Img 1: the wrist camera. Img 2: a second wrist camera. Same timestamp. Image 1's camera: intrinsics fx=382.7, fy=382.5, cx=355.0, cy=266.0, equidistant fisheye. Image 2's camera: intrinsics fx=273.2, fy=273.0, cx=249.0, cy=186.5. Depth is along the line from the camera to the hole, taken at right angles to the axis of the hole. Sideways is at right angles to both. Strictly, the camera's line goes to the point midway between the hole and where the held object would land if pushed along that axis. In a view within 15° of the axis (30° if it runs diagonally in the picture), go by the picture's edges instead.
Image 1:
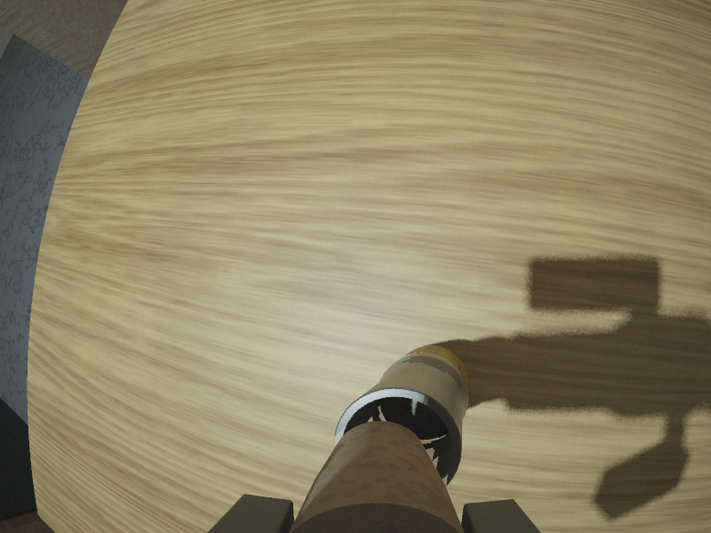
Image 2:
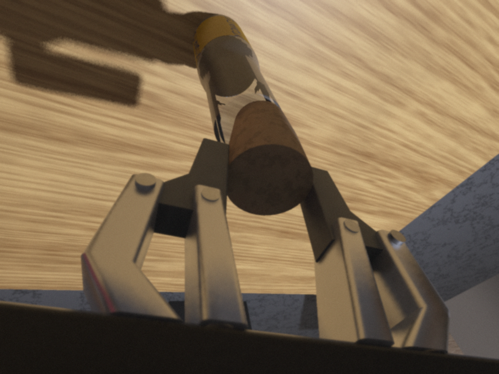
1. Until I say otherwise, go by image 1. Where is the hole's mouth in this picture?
(395, 449)

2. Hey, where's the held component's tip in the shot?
(379, 464)

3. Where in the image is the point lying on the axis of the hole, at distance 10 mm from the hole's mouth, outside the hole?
(388, 464)

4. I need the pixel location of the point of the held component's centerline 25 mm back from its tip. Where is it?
(377, 518)

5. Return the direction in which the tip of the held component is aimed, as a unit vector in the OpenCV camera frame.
[0.07, 0.06, 1.00]

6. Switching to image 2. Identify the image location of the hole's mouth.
(249, 127)

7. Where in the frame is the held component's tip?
(260, 125)

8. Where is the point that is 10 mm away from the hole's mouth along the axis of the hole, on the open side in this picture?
(254, 140)

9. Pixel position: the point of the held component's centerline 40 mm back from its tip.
(267, 178)

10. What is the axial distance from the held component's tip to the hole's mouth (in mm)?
2.6 mm

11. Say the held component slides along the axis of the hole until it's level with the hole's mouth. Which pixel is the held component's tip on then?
(258, 122)

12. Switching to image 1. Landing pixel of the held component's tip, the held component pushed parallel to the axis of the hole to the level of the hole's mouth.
(381, 460)

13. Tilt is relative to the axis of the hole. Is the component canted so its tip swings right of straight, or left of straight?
Left

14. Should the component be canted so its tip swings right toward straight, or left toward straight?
Right

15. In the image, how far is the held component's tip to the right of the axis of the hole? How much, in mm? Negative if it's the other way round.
-1.8

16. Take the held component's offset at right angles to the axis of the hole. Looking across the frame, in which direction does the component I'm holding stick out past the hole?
To the left.

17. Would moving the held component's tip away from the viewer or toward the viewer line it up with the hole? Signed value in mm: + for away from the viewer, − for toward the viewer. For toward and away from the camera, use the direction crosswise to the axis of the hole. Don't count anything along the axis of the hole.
-4.4

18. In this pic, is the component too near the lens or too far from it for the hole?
Too far

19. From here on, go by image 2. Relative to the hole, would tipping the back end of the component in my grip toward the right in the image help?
Yes

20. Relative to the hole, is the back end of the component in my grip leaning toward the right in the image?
No
